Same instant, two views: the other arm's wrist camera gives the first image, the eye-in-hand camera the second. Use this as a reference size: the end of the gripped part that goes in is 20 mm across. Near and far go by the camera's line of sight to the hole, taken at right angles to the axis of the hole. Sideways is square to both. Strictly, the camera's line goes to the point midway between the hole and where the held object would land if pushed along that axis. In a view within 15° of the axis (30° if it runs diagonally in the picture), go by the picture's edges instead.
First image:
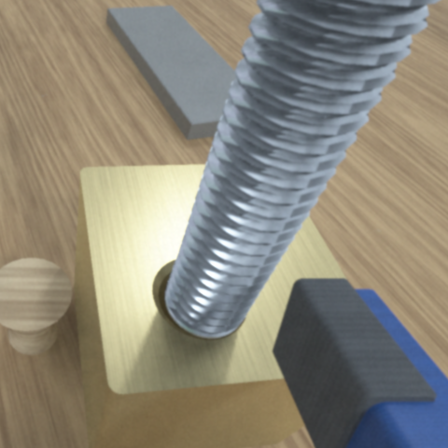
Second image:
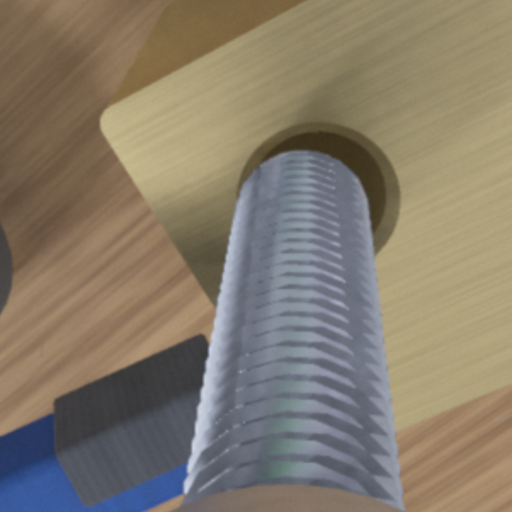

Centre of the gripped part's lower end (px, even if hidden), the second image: (302, 212)
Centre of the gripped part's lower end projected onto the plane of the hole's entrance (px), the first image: (202, 304)
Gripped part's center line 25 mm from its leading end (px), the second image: (300, 282)
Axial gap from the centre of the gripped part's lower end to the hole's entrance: 0.4 mm
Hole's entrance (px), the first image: (199, 295)

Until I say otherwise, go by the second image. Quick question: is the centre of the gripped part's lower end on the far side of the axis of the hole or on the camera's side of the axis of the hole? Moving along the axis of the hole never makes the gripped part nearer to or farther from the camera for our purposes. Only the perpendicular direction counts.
Far side

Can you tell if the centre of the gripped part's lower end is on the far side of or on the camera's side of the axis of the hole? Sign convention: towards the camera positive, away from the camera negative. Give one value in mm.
-1.4
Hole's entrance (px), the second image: (318, 202)
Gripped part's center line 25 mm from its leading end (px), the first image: (232, 239)
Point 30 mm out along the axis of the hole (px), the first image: (237, 215)
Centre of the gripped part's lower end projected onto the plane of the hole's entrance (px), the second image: (302, 211)

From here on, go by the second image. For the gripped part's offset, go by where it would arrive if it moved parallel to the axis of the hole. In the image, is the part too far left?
Yes

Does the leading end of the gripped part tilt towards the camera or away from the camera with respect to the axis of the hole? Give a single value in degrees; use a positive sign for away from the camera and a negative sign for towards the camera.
1

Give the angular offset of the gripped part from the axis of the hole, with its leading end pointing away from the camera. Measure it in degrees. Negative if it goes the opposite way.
1
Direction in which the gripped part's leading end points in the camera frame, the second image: [0.00, -0.51, 0.86]
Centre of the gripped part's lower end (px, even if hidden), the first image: (203, 303)
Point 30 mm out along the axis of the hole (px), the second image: (317, 293)

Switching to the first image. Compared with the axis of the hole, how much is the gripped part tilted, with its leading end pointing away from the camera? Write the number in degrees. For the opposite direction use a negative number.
0
